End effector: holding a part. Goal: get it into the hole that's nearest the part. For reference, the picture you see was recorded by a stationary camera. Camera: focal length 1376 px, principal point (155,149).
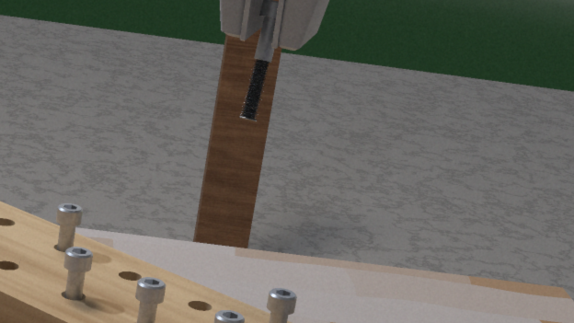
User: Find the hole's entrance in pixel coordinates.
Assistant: (200,305)
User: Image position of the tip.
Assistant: (247,119)
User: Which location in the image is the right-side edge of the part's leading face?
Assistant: (256,121)
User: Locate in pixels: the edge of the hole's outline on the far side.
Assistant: (200,301)
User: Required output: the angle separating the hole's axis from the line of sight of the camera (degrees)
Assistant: 68 degrees
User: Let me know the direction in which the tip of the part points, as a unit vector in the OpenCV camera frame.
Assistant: [-0.24, 0.97, 0.07]
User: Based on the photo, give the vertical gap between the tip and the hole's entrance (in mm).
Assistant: 44.2 mm
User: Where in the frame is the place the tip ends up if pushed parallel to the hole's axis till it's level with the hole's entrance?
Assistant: (217,302)
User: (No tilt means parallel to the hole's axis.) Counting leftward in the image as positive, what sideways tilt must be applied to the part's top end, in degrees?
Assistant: 5°
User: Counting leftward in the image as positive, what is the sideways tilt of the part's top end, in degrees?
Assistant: -5°
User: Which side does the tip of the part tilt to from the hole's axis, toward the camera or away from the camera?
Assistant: toward
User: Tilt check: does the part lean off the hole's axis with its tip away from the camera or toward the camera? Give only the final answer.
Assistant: toward
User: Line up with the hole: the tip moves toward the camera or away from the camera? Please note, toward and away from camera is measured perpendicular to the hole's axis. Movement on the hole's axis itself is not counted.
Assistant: toward
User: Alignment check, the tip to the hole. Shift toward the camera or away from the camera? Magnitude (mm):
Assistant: toward, 3.7 mm
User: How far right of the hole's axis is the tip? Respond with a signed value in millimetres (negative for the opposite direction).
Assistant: 3.8
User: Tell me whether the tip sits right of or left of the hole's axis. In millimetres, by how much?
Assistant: right, 3.8 mm
